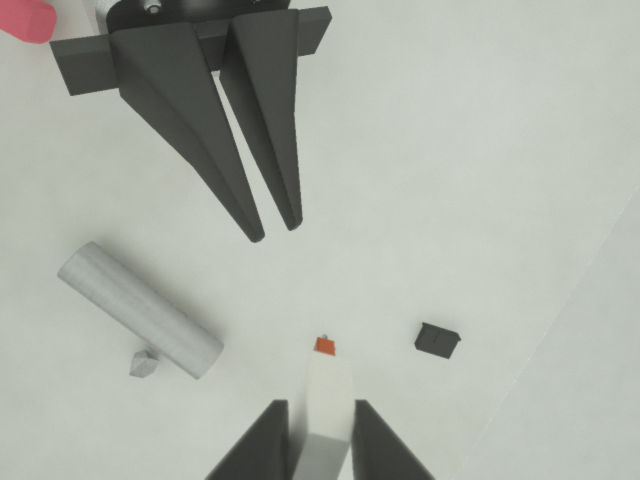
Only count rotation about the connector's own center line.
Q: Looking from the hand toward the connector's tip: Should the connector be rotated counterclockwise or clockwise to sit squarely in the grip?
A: counterclockwise

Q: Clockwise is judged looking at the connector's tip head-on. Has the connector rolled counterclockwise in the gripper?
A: yes
